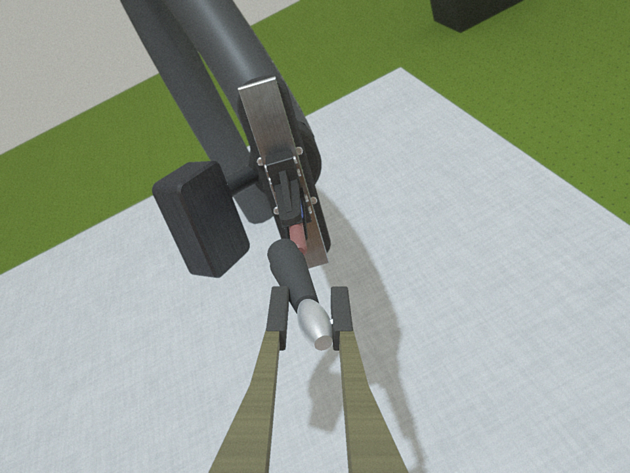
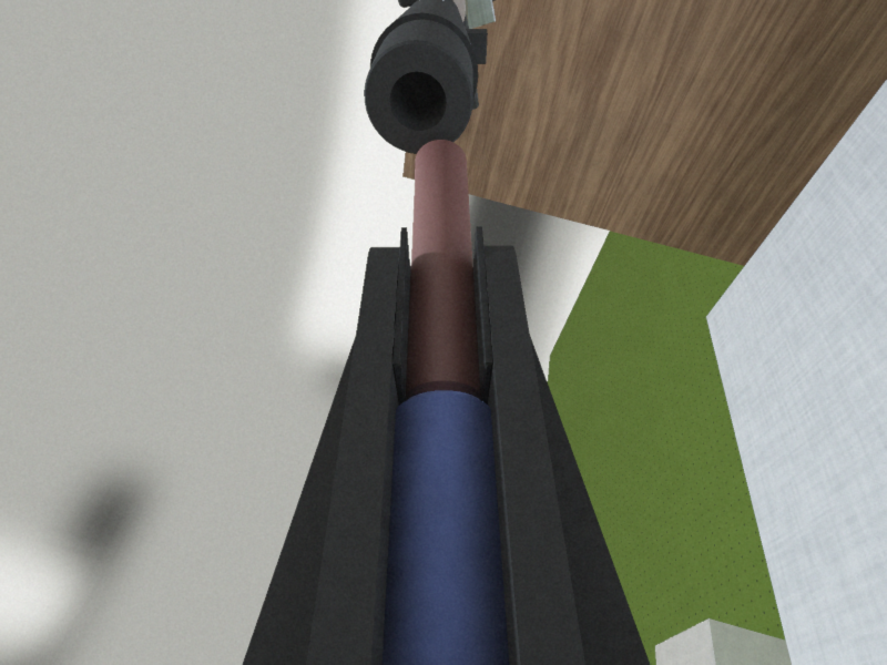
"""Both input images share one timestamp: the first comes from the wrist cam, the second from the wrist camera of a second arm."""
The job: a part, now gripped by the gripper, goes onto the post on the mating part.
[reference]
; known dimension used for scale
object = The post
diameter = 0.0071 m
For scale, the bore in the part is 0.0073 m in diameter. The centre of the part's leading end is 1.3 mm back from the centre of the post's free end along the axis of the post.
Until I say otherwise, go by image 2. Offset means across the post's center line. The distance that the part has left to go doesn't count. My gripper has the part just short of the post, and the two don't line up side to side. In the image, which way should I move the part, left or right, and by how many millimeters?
Right, 3.1 mm

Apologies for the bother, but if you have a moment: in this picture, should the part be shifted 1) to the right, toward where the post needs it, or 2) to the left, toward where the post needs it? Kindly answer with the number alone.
1

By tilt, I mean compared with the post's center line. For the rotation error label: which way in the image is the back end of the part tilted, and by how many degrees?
Right, 3°

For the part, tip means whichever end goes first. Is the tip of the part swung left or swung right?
It's swung left.

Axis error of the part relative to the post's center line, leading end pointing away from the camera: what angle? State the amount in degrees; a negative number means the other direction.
-10

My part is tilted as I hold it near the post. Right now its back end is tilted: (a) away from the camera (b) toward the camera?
a

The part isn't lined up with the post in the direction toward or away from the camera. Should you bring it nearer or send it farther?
Farther

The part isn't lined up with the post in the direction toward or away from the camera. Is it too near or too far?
Too near
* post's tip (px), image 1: [299, 252]
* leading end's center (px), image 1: [282, 252]
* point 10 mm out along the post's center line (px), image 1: [301, 263]
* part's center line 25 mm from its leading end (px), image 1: [295, 281]
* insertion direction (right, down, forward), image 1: [-0.10, -0.45, 0.89]
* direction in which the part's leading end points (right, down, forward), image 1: [-0.28, -0.44, 0.86]
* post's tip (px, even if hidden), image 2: [440, 157]
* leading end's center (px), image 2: [418, 102]
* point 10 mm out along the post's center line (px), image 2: [440, 117]
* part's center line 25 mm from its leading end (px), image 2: [430, 47]
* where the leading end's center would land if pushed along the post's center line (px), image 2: [417, 107]
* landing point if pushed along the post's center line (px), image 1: [282, 251]

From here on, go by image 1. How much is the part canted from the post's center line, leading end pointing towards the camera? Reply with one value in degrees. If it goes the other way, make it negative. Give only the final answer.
1

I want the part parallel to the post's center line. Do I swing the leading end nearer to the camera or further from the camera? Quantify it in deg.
further, 1 degree
